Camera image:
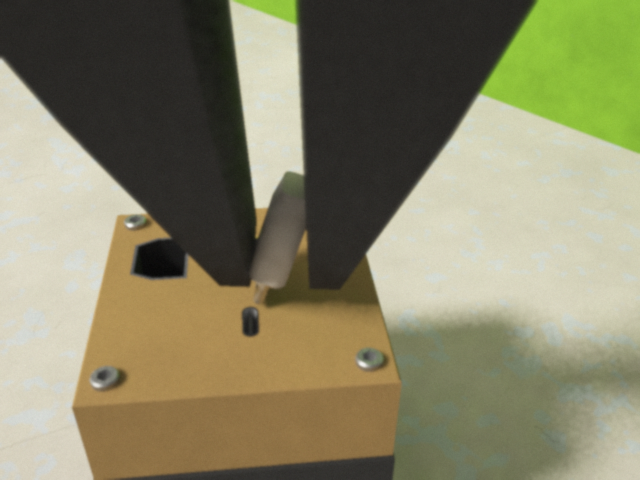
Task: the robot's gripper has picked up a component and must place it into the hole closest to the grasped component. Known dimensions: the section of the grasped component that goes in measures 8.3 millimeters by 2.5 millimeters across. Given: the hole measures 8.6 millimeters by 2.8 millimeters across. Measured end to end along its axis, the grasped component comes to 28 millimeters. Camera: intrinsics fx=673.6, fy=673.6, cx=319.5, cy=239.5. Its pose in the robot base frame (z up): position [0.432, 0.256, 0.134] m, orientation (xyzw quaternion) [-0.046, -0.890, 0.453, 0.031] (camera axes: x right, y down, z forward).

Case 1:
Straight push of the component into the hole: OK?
No. Tilt the component's top 18° left and 2° towards the camera, pivoting on its leading end. Roll it 9° counterclockwise, as seen from its top. Move the component 2.3 mm left and 7.0 mm towards the camera. Then push it straight in.

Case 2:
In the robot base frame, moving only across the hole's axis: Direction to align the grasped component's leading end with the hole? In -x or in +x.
+x

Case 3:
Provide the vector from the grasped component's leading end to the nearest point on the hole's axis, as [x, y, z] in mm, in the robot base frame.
[2.2, 7.0, 0.0]

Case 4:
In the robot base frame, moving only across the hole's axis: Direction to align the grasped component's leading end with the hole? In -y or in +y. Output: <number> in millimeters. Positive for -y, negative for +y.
-7.0

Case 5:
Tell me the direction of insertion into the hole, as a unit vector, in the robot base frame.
[0.00, 0.00, -1.00]
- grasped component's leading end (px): [259, 293]
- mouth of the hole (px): [250, 321]
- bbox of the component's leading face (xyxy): [252, 282, 266, 305]
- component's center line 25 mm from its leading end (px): [293, 198]
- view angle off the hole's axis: 47°
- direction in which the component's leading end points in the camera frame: [-0.32, 0.81, 0.49]
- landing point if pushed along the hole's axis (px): [259, 299]
